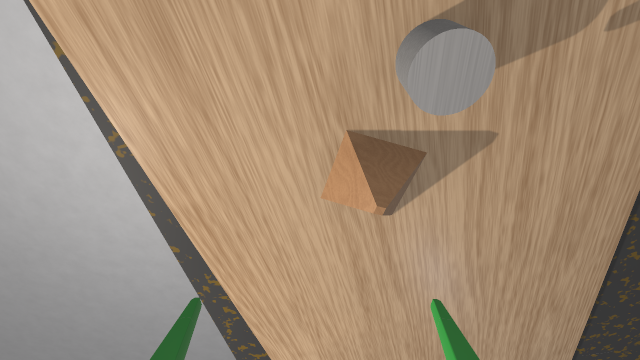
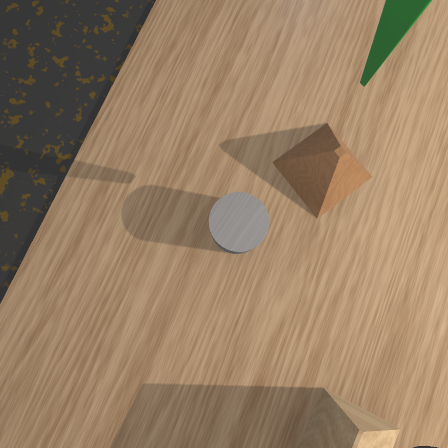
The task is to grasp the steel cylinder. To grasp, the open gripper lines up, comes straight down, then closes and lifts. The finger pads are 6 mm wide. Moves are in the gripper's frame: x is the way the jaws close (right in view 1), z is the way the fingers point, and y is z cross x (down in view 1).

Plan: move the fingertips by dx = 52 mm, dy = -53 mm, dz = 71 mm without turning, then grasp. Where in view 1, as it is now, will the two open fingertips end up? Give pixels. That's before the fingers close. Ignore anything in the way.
[334, 101] and [519, 103]

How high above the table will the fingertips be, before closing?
12 mm

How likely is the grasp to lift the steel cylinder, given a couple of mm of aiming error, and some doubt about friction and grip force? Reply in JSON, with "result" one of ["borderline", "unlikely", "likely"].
{"result": "unlikely"}
